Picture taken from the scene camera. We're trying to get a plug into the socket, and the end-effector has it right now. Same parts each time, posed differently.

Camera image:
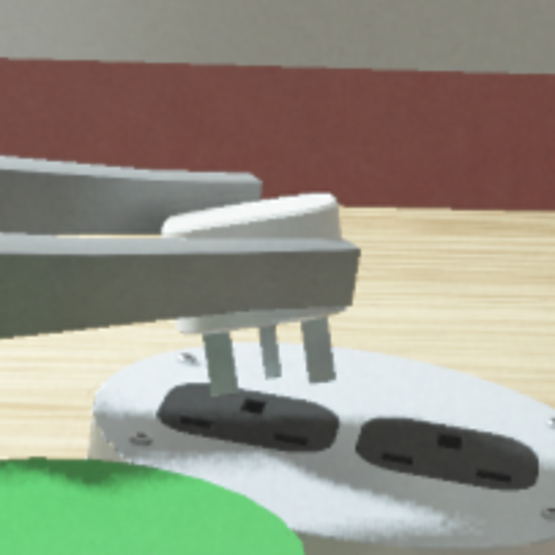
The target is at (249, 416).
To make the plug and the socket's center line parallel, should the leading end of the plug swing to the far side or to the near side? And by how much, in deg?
9.5° to the far side
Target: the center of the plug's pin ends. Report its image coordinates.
(273, 381)
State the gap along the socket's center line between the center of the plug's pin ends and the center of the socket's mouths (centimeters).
1.1

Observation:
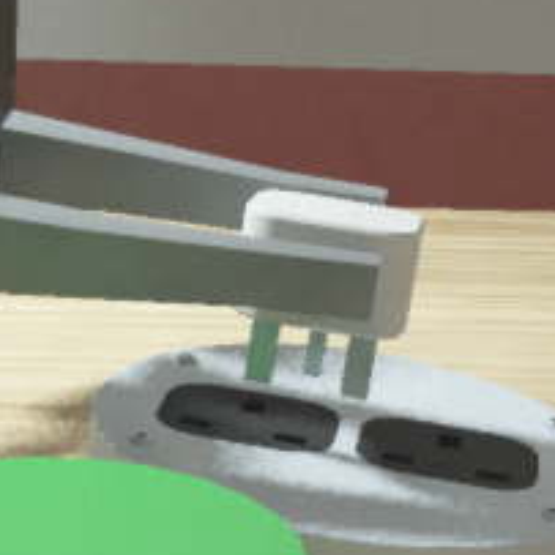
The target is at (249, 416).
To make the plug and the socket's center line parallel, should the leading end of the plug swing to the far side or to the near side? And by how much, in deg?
6.0° to the far side
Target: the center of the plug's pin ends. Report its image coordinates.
(309, 379)
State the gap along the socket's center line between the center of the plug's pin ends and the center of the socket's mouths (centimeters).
1.2

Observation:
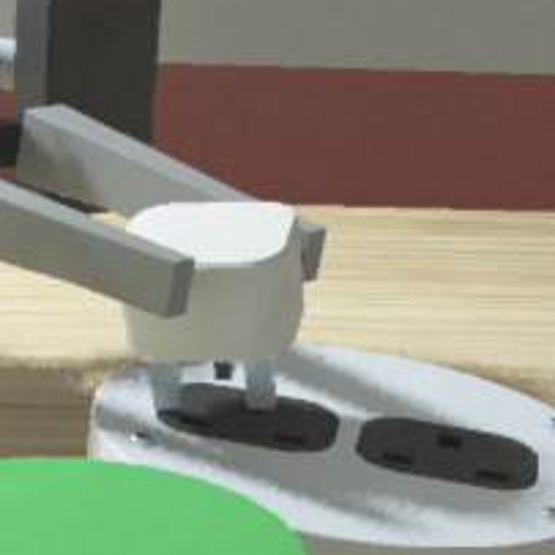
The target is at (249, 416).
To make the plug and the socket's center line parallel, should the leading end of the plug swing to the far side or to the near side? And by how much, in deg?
7.3° to the near side
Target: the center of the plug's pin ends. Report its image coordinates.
(221, 388)
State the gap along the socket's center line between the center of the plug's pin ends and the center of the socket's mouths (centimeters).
0.4

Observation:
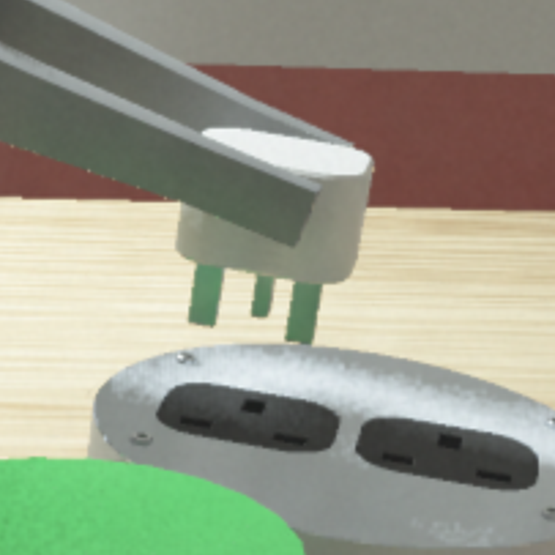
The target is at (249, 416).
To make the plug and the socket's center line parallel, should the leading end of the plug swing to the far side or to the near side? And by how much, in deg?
2.6° to the far side
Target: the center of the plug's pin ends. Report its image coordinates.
(256, 322)
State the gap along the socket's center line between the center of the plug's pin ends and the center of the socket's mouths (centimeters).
2.5

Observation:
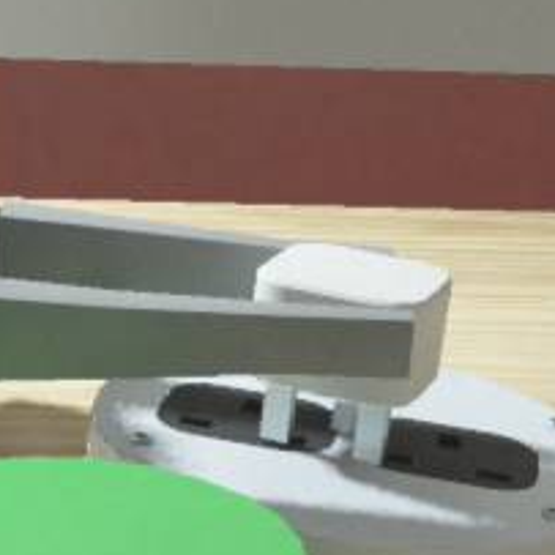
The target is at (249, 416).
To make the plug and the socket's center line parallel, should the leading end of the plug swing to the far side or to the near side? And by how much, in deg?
0.1° to the far side
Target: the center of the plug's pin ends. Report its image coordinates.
(334, 437)
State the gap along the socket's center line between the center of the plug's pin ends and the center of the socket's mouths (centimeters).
0.1

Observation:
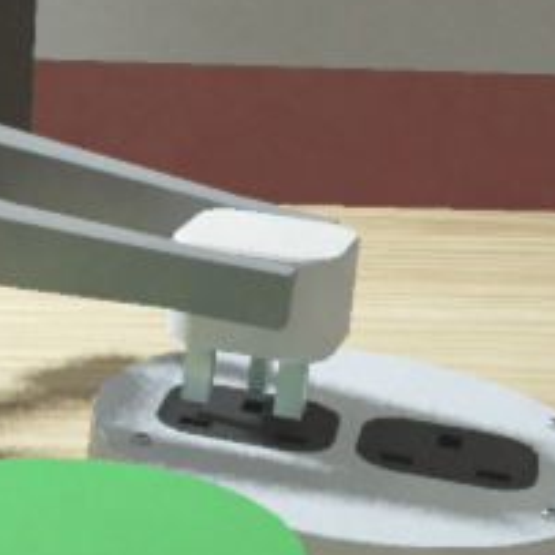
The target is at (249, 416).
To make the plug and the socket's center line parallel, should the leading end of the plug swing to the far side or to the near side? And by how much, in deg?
1.3° to the far side
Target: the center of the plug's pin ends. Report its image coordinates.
(252, 396)
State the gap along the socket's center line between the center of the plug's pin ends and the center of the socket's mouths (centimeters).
0.3

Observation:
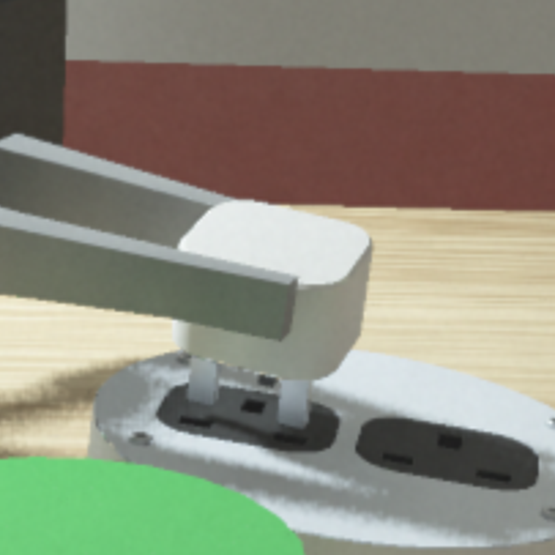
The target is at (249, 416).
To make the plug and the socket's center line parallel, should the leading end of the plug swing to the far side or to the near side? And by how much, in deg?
9.9° to the near side
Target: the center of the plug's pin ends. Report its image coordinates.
(260, 393)
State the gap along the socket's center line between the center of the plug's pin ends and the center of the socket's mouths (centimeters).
0.5

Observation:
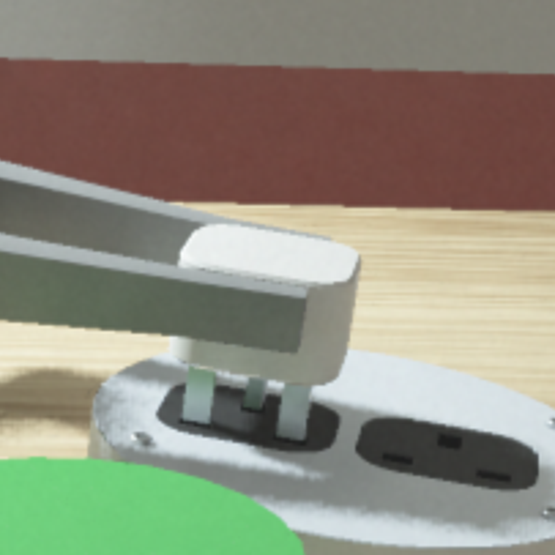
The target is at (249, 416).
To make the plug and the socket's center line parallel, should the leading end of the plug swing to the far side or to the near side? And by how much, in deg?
0.0°
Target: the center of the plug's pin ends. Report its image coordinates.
(249, 415)
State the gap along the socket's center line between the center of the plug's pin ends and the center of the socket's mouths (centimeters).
0.0
